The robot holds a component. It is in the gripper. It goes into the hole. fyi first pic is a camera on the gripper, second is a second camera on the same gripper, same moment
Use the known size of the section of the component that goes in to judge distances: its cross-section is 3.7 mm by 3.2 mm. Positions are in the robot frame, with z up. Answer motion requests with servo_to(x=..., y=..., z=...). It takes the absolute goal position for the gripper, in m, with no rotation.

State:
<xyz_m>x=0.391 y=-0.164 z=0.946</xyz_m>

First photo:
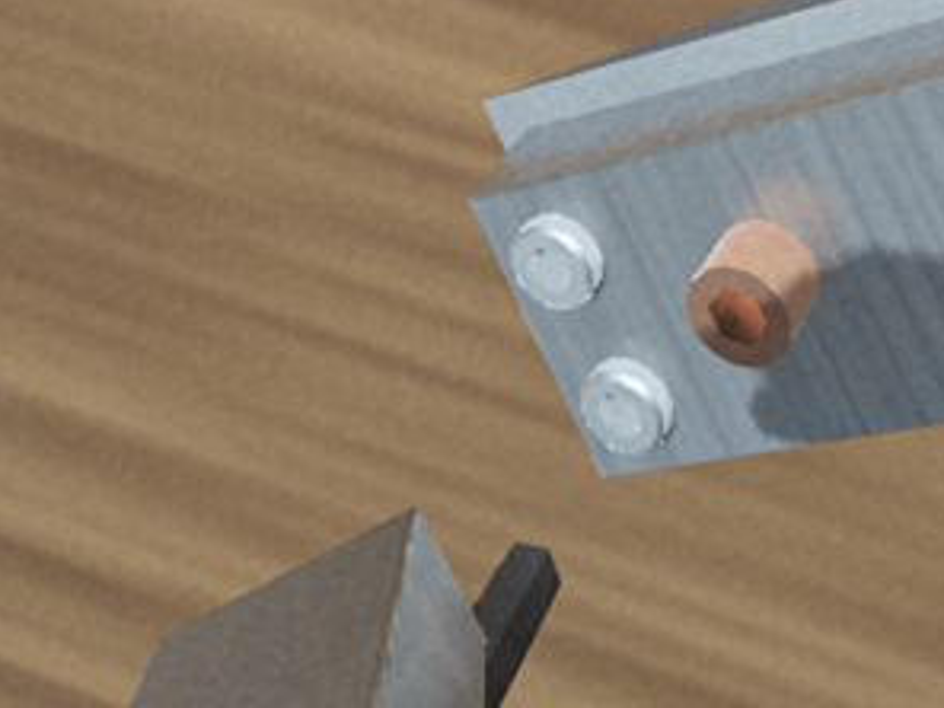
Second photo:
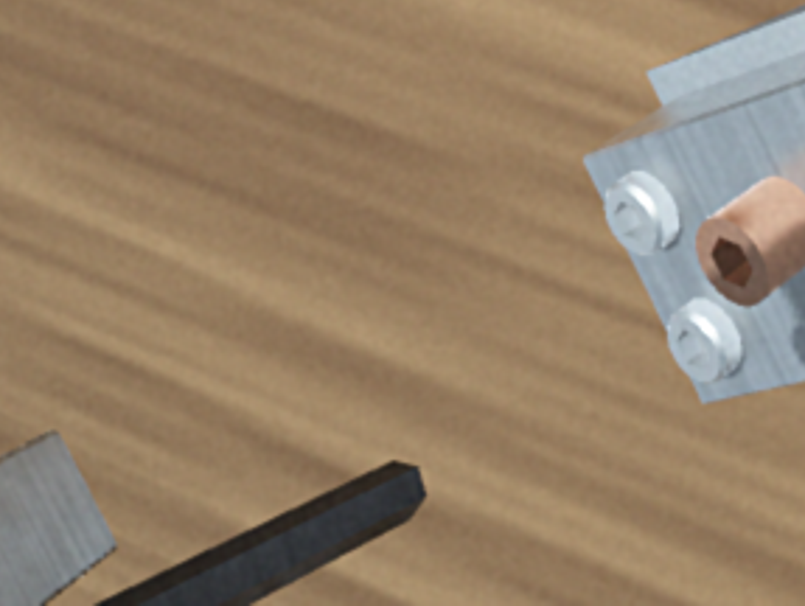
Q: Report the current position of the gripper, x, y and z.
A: x=0.391 y=-0.164 z=0.946
